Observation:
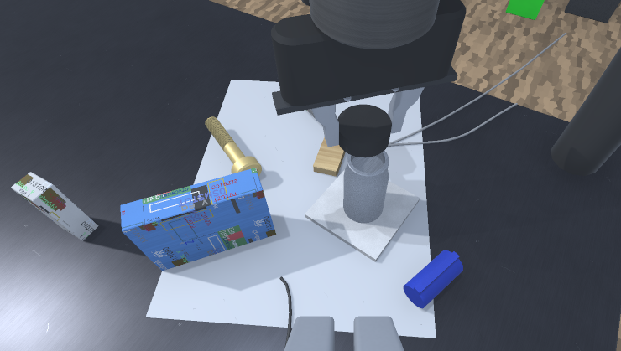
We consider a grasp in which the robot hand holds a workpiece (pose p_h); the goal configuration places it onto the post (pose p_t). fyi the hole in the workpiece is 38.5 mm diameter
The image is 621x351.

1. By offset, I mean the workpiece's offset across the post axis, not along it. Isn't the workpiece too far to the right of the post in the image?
No

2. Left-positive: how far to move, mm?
-5 mm

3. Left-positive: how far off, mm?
5 mm
